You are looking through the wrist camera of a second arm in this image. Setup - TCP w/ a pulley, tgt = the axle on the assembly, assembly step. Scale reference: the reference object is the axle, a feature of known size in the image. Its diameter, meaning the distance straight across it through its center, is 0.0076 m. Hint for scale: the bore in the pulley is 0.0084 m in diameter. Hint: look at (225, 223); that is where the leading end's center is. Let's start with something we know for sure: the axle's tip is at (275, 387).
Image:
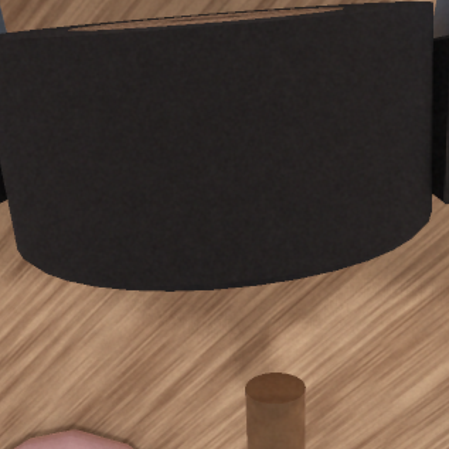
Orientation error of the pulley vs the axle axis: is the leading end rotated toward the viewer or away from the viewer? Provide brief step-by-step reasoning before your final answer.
Leading end at (225, 223)
20 mm back along its center line: (207, 31)
If it were straight, that would be at (217, 31)
The difference has a component of 1.9 px away from the viewer
At about 1.28 px/mm, that's 1.9 / 1.28 = 1.5 mm
Its rear end leans asin(1.5 / 20) = 4° that way, so its leading end points toward the viewer
Answer: Toward
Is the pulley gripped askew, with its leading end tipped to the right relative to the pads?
Yes
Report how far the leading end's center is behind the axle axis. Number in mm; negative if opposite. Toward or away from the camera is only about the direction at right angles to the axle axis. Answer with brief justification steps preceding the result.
Leading end at (225, 223), axle at (275, 387)
Gap along the axis ≈ 22.8 mm
Pushed straight on, it lands at (233, 398)
Its miss has a component of 9.8 px toward the viewer
Scale that way ≈ 4.22 px/mm
Offset = 9.8 / 4.22 = 2.3 mm
Answer: -2.3
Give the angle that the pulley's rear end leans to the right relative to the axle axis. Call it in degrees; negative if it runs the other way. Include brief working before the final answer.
Leading end at (225, 223)
20 mm back along its center line: (207, 31)
If it were straight, that would be at (217, 31)
The difference has a component of 10.2 px to the left
At about 9.99 px/mm, that's 10.2 / 9.99 = 1.0 mm
Its rear end leans asin(1.0 / 20) = 3° that way, so its leading end points to the right
Answer: -3
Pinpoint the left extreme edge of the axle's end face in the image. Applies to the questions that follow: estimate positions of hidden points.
(245, 388)
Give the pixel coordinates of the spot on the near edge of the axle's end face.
(276, 403)
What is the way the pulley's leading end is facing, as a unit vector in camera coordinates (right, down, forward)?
[0.07, 0.92, 0.38]
